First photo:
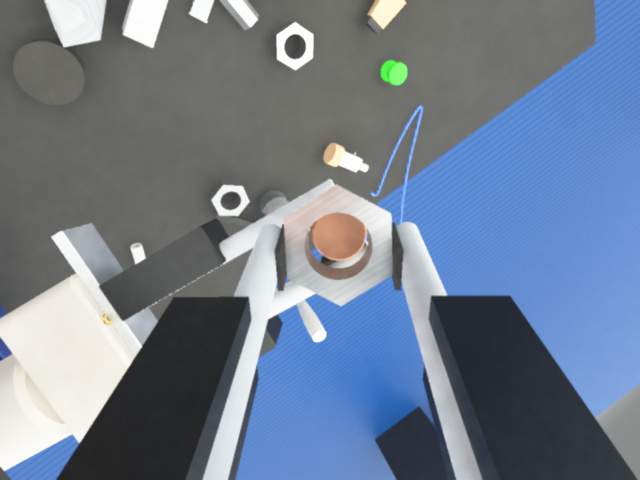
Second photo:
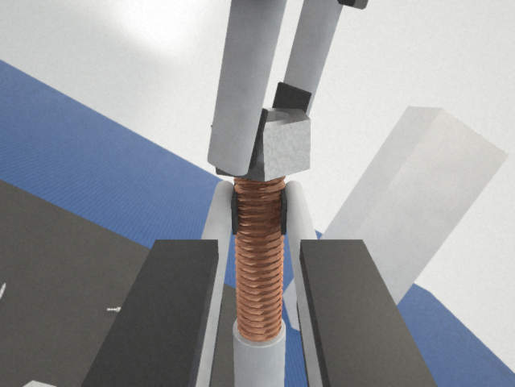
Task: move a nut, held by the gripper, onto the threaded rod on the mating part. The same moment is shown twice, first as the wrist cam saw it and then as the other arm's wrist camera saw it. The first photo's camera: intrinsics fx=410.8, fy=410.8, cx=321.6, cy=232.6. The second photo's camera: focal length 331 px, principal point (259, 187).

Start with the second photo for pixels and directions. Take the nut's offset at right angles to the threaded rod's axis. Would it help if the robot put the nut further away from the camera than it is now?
Yes
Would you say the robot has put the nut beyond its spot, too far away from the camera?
No
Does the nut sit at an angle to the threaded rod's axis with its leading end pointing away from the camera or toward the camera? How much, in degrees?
5 degrees away
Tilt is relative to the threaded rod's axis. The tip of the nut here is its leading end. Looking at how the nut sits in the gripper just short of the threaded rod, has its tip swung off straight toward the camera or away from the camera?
Its tip has swung 5° away from the camera.
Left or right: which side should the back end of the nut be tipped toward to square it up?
Right
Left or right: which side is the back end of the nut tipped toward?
Left
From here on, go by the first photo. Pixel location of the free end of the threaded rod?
(339, 233)
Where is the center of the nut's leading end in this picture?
(338, 238)
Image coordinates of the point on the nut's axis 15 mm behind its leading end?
(338, 244)
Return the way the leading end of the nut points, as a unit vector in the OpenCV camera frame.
[0.04, -0.13, 0.99]
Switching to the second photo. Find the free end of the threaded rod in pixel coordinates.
(259, 169)
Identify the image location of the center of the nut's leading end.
(261, 163)
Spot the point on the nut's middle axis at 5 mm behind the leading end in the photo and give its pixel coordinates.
(261, 152)
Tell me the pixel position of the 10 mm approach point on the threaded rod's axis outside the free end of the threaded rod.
(259, 147)
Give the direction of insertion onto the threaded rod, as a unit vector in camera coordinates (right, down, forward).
[0.00, 0.95, 0.32]
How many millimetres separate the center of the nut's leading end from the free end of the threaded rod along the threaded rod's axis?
3.2 mm
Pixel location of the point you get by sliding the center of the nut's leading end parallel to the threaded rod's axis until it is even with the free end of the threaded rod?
(261, 170)
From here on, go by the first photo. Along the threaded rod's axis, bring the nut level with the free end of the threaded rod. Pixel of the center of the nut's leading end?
(337, 237)
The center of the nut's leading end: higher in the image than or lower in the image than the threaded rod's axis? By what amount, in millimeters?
1.7 mm lower
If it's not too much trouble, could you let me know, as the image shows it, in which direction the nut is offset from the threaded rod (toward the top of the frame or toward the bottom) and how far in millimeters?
Toward the bottom of the frame, 1.7 mm
